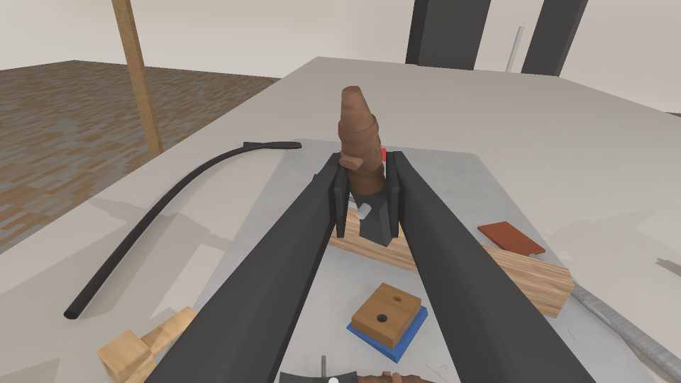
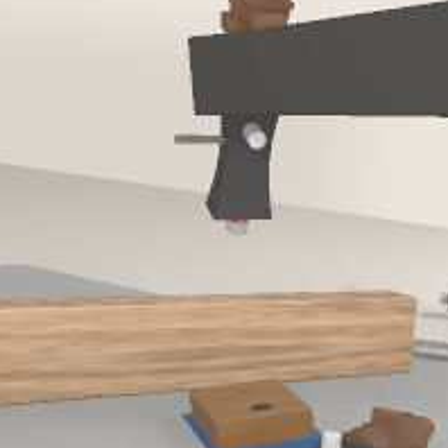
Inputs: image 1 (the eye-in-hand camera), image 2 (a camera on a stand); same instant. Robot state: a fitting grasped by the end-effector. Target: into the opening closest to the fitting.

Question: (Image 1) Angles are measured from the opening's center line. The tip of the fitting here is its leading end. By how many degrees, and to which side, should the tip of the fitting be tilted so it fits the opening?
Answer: 6° to the left

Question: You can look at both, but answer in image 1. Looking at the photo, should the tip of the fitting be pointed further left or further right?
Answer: It should be pointed further left.

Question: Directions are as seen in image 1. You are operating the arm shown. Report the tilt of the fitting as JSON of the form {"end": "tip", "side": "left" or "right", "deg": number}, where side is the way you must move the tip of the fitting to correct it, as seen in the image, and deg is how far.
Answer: {"end": "tip", "side": "left", "deg": 6}

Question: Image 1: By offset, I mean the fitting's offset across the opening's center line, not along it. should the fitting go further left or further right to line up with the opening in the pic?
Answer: further right

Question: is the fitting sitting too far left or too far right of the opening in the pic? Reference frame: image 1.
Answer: too far left

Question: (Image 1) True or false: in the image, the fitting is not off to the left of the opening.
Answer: False

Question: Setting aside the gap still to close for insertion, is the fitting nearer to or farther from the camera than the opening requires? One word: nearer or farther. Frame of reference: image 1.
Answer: farther

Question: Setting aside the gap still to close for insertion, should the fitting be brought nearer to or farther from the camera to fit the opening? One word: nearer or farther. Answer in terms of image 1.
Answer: nearer

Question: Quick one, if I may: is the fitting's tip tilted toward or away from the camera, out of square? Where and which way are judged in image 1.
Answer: Away

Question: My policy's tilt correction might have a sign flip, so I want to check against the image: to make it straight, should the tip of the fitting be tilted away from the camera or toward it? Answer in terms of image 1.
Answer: The tip should be tilted toward the camera.
